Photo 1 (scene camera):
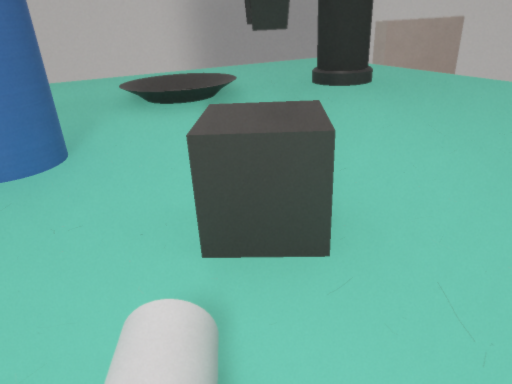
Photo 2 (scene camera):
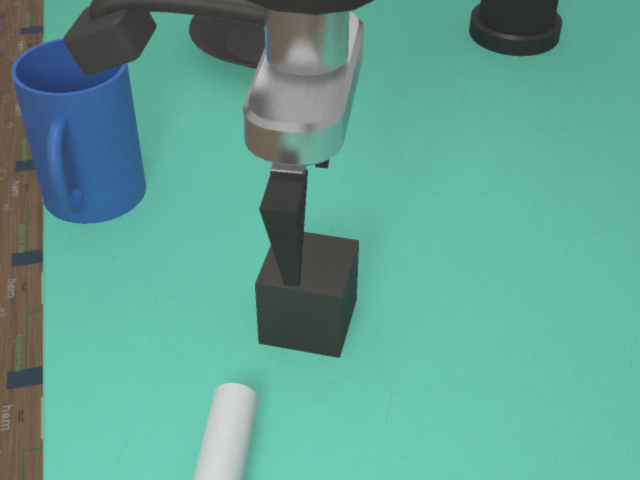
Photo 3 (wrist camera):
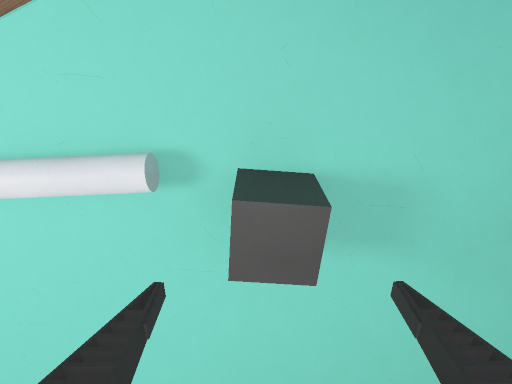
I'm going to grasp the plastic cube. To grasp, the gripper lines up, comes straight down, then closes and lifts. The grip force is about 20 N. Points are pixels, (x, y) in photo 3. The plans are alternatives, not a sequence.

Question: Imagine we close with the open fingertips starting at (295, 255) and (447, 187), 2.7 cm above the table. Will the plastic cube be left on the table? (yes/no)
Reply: yes

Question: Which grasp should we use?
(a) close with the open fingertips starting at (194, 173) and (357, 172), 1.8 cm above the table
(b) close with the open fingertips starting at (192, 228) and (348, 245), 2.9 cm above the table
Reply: (b)

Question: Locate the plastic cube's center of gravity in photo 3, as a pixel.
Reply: (274, 223)

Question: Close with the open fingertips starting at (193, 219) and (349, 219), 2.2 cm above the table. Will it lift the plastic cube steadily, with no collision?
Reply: Yes

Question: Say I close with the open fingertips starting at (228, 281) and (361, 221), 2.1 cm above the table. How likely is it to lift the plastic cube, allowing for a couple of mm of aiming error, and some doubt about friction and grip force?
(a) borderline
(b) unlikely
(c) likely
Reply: b

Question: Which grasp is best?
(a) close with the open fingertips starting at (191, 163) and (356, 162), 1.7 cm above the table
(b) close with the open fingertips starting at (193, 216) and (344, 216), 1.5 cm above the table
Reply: (b)

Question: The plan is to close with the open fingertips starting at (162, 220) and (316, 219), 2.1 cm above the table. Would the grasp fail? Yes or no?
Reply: No

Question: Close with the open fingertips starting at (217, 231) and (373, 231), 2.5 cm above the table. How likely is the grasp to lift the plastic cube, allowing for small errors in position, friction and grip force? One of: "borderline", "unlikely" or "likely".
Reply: likely

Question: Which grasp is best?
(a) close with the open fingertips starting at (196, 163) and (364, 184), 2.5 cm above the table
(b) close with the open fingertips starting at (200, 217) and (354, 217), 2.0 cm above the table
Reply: (b)
